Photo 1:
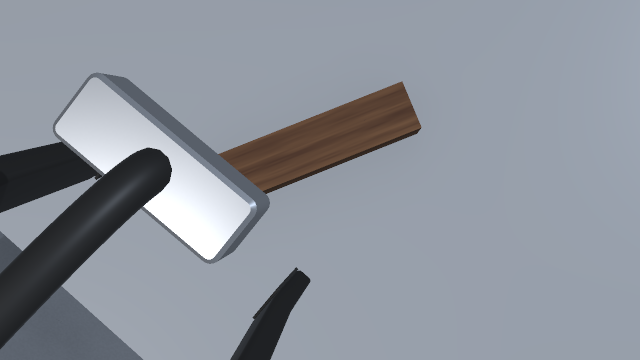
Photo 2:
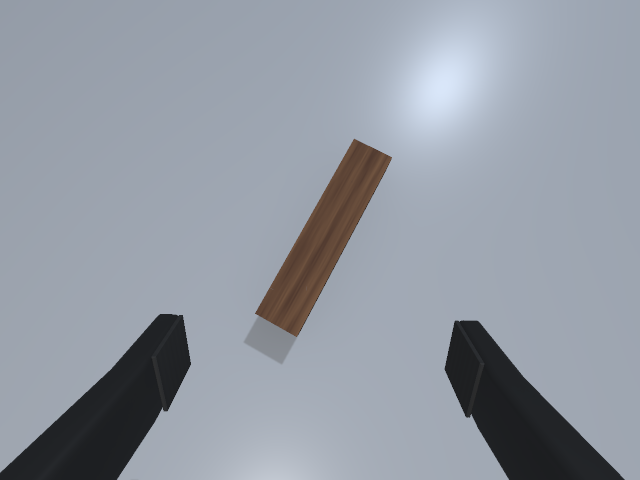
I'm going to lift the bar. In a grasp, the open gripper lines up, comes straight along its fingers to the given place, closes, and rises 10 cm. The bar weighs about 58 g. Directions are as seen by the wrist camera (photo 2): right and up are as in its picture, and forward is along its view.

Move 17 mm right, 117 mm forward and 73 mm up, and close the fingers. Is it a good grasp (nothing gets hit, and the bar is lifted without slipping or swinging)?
Yes

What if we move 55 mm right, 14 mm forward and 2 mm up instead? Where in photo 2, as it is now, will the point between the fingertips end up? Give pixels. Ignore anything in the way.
[451, 326]

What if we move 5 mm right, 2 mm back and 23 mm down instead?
[332, 406]
